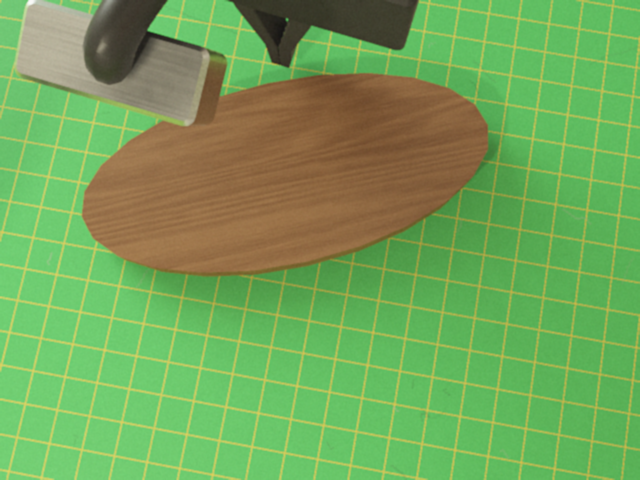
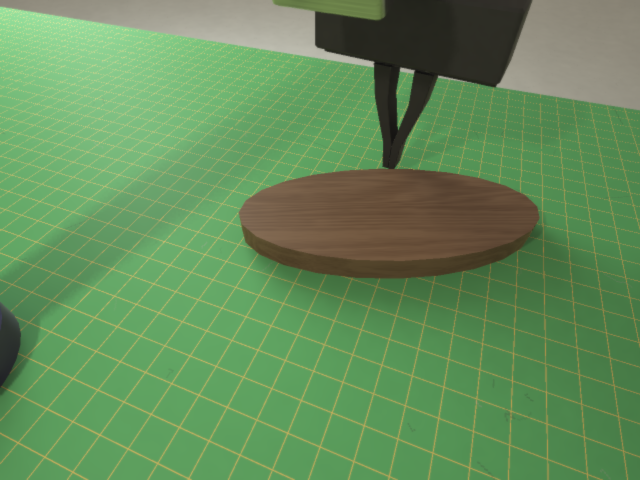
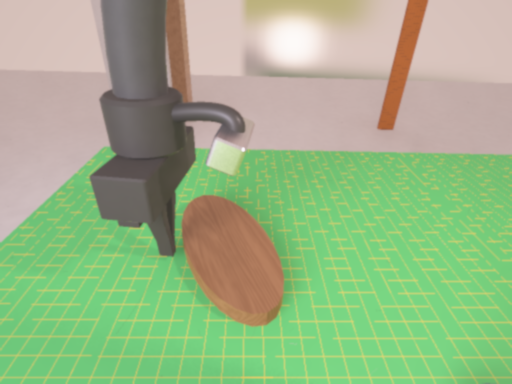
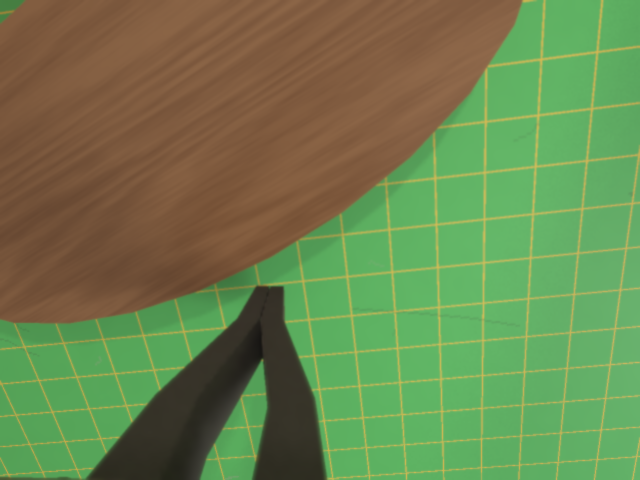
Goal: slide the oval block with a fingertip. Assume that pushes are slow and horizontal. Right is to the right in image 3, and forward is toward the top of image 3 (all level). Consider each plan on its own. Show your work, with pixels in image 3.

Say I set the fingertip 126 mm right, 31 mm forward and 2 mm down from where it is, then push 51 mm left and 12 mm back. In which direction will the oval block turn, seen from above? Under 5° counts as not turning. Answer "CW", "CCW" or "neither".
Center of mass: (227, 245)
Path: (285, 237) to (241, 243)
Looking along the push, its line passes 1 mm right of the center of mass.
That leaves almost no lever to turn it.
Answer: neither

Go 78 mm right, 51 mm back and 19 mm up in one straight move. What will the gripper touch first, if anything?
Path of the gripper's tip: (168, 253) to (240, 279)
Height above the table: 9 mm to 28 mm
After 16 mm, a finger hits the oval block at (186, 251).
Answer: The oval block
